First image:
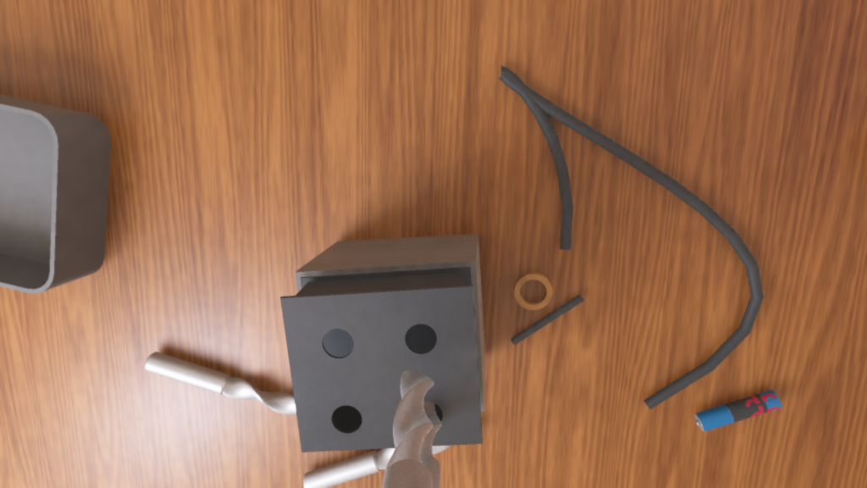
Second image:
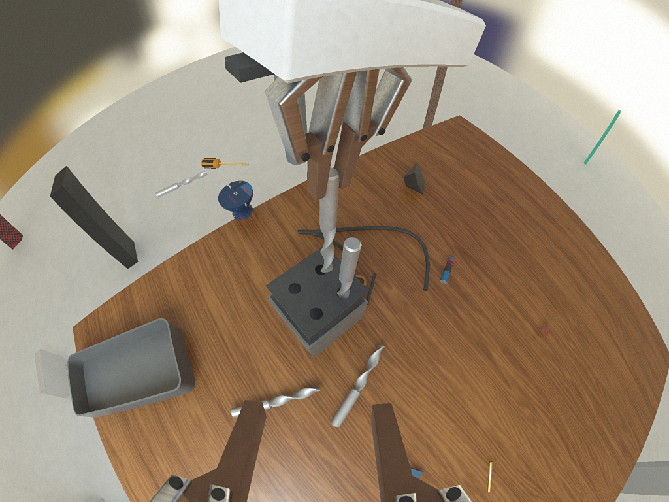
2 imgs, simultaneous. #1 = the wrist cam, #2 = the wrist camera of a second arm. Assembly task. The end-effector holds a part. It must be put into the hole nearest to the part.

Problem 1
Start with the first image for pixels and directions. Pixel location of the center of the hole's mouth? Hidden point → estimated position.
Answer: (420, 339)
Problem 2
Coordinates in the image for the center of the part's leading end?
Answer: (417, 379)
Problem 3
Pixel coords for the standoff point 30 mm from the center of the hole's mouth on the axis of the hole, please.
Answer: (416, 372)
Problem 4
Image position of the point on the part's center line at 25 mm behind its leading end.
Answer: (414, 409)
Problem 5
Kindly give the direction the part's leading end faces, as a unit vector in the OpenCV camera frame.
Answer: [0.01, -0.15, 0.99]
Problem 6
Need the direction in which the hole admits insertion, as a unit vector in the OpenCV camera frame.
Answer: [0.03, -0.21, 0.98]
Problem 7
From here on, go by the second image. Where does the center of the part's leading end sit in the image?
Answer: (326, 269)
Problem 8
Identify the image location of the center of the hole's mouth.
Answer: (321, 269)
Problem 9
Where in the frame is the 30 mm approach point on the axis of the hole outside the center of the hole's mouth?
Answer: (321, 254)
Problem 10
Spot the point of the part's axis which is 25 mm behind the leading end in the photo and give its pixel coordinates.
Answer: (327, 254)
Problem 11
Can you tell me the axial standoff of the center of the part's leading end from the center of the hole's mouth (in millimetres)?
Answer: 15.3
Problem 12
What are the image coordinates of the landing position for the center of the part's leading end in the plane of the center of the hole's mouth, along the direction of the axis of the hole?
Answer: (326, 276)
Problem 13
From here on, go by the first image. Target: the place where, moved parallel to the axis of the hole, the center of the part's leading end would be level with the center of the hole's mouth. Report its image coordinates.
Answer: (419, 362)
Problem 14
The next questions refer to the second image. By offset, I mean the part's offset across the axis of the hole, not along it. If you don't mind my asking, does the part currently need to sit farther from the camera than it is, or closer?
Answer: farther
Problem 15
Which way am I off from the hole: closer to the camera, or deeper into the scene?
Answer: Closer to the camera.
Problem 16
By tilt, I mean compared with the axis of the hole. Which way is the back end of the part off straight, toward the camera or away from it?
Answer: Away from the camera, by 3°.
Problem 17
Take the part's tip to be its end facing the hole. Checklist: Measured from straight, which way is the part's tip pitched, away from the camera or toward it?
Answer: The tip is pitched 3° toward the camera.
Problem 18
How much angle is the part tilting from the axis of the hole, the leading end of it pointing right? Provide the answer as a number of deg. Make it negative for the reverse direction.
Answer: 1
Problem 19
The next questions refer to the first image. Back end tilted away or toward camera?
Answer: toward
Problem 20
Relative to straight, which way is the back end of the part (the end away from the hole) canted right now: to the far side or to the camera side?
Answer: Camera side
